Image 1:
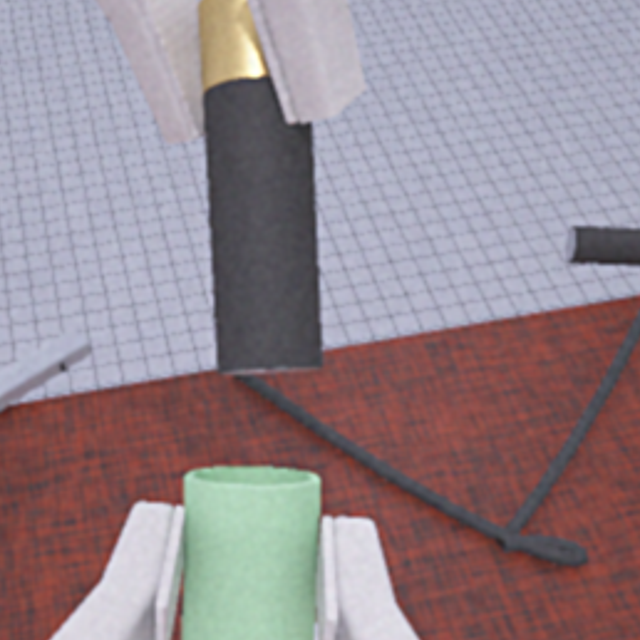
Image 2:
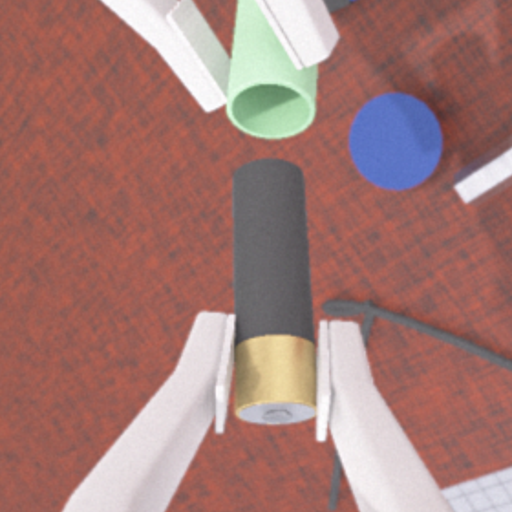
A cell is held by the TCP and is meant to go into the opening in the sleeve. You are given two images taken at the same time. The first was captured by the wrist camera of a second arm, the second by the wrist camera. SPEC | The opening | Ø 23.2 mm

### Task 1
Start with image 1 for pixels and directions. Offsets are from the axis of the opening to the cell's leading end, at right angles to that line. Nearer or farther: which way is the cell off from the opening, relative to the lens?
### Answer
Farther
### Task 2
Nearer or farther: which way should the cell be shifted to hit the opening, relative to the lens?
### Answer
Nearer
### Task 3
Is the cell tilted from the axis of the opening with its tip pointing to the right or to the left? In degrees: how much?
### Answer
Right, 4°
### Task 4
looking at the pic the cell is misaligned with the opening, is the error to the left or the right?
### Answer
to the right
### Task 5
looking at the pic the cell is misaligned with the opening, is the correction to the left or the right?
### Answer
to the left
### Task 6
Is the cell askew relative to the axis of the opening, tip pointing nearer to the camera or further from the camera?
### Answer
Nearer
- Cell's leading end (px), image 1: (270, 371)
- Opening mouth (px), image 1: (252, 475)
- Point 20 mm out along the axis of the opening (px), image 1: (255, 372)
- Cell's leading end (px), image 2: (268, 178)
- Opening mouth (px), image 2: (270, 111)
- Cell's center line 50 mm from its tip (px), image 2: (274, 338)
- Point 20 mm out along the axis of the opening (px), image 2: (265, 166)
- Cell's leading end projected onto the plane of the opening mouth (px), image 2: (272, 123)
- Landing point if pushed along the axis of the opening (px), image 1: (267, 472)
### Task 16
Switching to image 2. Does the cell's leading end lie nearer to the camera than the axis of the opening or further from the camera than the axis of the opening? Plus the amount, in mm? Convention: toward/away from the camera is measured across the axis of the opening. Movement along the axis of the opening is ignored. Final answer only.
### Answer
Further, 6 mm
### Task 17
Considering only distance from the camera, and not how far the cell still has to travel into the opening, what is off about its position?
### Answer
It is too far from the camera
